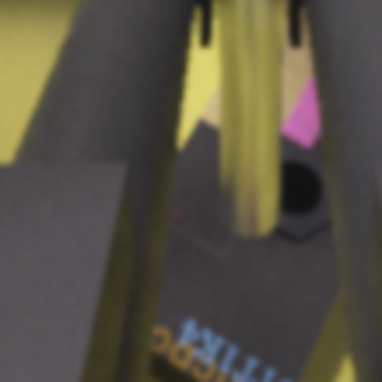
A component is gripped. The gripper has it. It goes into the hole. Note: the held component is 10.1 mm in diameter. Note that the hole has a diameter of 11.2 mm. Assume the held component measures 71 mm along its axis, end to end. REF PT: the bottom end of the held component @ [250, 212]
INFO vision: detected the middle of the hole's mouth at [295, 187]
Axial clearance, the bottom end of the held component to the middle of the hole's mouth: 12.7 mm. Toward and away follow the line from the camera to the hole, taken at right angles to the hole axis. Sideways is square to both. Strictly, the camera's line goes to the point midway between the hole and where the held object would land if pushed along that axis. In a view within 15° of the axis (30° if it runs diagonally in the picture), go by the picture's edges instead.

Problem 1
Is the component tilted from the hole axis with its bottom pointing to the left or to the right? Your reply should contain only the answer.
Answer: right

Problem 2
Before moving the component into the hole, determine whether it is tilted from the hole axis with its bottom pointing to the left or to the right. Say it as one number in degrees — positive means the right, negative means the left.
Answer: 17.1

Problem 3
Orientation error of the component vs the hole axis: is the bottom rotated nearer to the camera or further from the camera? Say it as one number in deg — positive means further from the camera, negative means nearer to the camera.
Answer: -9.1

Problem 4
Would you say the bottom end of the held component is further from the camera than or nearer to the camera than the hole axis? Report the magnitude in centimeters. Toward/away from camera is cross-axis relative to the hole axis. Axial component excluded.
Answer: nearer, 1.45 cm

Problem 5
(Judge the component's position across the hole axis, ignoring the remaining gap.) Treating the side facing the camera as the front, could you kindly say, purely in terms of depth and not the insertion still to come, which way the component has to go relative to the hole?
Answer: Toward the back

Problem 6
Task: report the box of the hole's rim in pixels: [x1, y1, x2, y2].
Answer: [267, 160, 322, 216]

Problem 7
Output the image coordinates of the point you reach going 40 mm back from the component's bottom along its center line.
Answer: [250, 49]

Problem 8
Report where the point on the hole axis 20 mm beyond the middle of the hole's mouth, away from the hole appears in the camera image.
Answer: [320, 145]

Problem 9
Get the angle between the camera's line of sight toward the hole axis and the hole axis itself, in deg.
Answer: 25.3 degrees

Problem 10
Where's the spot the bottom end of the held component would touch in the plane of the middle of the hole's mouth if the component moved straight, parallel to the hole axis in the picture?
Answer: [237, 237]

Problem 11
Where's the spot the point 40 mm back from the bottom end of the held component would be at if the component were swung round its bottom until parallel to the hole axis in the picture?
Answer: [302, 113]

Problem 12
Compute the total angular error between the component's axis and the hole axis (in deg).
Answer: 19.3 degrees
